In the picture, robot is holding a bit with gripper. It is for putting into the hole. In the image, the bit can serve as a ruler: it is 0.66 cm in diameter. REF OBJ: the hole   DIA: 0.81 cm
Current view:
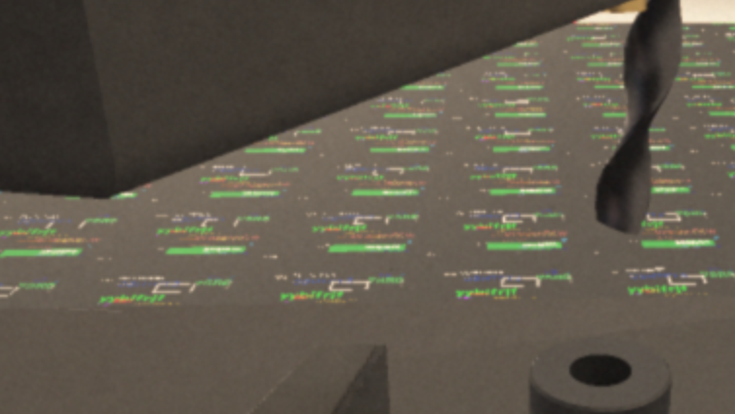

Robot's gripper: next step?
Swing the bit's back end 10 degrees left and 9 degrees towards the camera, pivoting on its lower end. Move the bit 1 mm left. Then guide it straight in.

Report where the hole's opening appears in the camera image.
[600, 369]

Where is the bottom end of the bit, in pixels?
[616, 226]

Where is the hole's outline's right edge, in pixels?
[632, 370]

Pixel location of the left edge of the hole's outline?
[568, 369]

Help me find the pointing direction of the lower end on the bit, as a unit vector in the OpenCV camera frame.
[-0.19, 0.94, 0.28]

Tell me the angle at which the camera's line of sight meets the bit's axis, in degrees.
76

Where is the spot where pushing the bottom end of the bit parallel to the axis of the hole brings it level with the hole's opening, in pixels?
[612, 370]

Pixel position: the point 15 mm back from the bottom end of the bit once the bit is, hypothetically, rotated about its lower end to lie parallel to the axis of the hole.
[620, 102]

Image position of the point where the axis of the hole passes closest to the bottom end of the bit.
[604, 225]
